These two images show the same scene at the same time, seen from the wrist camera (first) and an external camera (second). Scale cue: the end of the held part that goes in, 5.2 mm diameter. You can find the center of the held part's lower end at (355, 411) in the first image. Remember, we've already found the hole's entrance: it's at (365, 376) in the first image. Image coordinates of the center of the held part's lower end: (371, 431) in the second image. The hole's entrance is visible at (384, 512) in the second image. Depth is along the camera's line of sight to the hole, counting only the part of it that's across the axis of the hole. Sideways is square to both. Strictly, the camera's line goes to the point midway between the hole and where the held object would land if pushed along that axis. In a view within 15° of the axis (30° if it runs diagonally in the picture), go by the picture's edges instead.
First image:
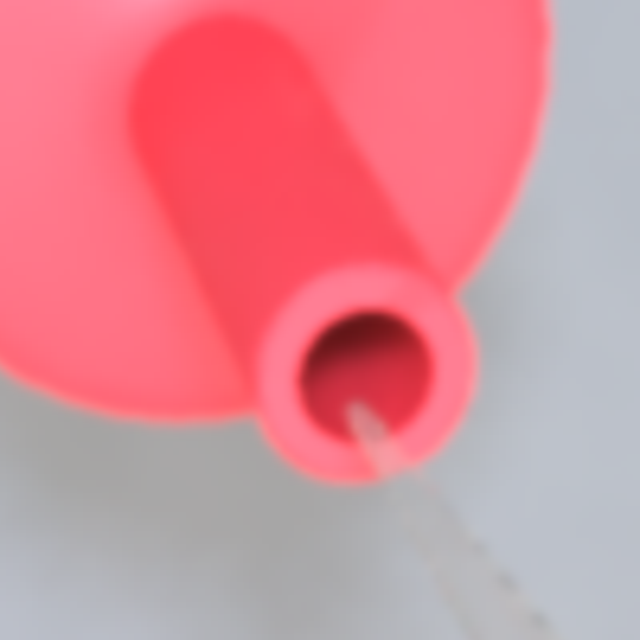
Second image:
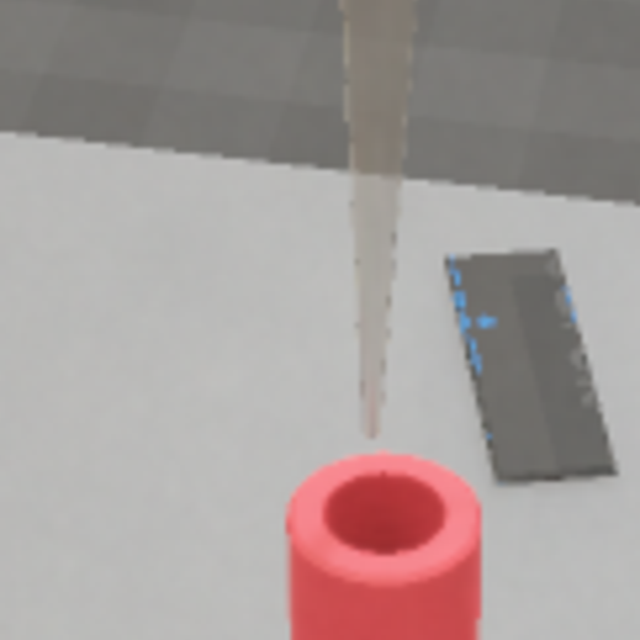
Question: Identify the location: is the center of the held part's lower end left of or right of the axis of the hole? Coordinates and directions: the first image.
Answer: left
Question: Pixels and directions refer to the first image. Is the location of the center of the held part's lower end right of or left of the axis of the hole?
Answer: left
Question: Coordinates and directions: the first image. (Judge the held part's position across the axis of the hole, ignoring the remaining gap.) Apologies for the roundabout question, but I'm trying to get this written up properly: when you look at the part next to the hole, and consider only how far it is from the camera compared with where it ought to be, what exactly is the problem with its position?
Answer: It's too close to the camera
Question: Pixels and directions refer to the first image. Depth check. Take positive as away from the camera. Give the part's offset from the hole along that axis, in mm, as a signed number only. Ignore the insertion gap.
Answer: -0.8
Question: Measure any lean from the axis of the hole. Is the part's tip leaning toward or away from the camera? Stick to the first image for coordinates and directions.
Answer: It's leaning toward the camera.
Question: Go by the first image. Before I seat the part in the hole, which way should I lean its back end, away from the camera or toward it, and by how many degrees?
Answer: Toward the camera, by 4 degrees.
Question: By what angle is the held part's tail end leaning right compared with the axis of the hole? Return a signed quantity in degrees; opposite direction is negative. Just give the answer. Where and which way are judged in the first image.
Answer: 3
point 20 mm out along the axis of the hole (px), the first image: (441, 517)
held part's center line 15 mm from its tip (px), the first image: (435, 527)
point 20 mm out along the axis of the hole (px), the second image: (384, 247)
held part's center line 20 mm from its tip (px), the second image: (375, 176)
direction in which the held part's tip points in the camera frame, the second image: [-0.08, 0.64, 0.77]
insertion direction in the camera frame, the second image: [-0.06, 0.70, 0.71]
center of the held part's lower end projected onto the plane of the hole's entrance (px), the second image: (371, 498)
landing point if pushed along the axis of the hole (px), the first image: (337, 376)
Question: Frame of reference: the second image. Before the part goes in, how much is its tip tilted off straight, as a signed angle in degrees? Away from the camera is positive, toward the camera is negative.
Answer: +5°
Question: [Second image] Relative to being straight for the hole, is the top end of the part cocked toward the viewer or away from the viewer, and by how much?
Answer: Toward the viewer, 5°
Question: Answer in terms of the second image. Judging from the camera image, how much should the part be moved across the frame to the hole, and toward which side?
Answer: 0.8 mm toward the right
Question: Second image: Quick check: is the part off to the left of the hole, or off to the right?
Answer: It's off to the left.
